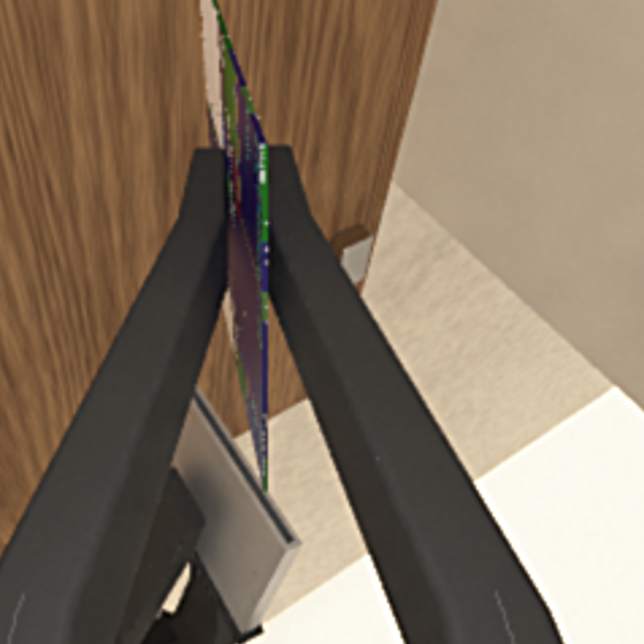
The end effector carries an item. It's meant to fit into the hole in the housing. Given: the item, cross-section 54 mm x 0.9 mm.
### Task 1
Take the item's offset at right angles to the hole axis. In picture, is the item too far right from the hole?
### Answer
No

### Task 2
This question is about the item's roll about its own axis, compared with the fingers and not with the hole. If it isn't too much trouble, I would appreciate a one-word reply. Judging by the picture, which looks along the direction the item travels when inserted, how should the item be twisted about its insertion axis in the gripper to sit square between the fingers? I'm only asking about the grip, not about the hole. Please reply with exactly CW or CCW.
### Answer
CW

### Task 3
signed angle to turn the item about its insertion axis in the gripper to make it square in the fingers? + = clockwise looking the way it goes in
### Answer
+10°

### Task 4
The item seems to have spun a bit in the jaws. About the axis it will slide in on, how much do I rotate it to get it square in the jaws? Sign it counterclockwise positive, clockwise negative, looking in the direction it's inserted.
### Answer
-10°

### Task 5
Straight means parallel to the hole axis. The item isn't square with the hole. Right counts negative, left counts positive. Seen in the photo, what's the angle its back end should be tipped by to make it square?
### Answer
-14°

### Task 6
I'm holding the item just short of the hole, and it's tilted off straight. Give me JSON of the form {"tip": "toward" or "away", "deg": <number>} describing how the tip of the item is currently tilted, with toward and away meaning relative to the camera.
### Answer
{"tip": "away", "deg": 15}

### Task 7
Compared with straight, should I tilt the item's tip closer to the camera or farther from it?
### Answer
Closer to the camera.

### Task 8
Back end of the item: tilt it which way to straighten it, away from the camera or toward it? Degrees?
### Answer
Away from the camera, 15°

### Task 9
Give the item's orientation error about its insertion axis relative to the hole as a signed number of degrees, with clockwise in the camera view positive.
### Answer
21°

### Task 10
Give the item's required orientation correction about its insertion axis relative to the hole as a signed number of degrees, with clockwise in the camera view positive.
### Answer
-21°

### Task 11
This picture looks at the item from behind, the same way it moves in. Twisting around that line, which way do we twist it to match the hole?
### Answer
Counterclockwise.

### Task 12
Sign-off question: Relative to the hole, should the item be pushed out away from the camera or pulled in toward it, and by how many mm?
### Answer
Out away from the camera, 7.2 mm

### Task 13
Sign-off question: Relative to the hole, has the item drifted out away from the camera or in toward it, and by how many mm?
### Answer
In toward the camera, 7.2 mm

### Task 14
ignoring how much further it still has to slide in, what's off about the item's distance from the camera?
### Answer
it's too close
